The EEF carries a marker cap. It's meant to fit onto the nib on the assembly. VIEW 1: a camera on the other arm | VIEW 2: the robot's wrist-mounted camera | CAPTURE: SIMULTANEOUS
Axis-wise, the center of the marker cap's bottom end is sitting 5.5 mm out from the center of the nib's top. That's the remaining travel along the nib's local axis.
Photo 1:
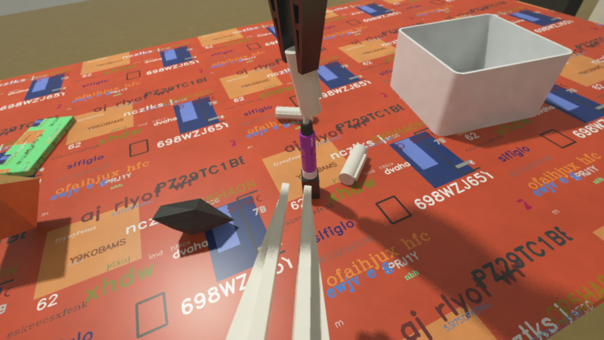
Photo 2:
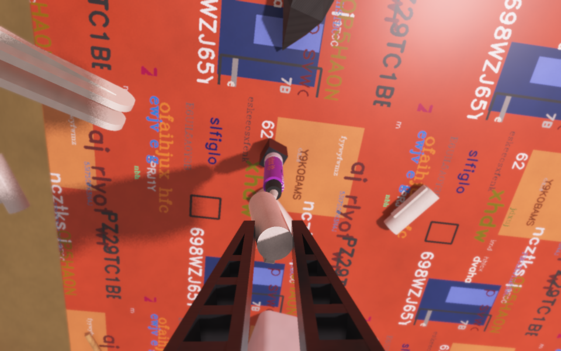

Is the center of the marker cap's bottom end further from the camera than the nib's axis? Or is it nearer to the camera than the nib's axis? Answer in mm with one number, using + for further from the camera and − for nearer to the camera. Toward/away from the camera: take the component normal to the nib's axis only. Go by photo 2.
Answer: 1.5
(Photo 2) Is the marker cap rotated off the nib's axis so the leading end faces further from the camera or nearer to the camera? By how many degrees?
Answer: further, 6 degrees
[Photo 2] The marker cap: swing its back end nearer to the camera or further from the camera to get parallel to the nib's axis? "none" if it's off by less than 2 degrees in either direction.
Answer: further
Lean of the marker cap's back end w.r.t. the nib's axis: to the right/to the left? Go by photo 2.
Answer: right
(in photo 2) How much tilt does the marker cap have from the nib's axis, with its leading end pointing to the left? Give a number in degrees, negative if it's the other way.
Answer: 8
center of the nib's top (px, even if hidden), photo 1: [305, 115]
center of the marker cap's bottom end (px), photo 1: [311, 111]
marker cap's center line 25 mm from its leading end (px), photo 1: [303, 79]
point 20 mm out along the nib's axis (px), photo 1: [304, 90]
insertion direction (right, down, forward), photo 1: [0.07, 0.71, 0.70]
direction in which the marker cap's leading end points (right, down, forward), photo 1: [0.22, 0.74, 0.63]
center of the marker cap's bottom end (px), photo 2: [262, 204]
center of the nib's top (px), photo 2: [273, 198]
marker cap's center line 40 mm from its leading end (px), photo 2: [273, 238]
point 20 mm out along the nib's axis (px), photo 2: [273, 215]
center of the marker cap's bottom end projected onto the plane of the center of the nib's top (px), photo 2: [263, 200]
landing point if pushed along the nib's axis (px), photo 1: [311, 118]
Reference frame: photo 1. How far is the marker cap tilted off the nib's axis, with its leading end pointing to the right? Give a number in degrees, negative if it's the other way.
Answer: 9
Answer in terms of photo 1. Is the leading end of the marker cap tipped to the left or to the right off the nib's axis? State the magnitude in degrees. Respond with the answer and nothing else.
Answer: right, 9 degrees
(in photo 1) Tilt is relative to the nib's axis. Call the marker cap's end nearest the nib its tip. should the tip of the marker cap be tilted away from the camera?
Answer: yes
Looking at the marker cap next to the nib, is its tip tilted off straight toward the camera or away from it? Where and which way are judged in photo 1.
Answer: Its tip is tilted off toward the camera.
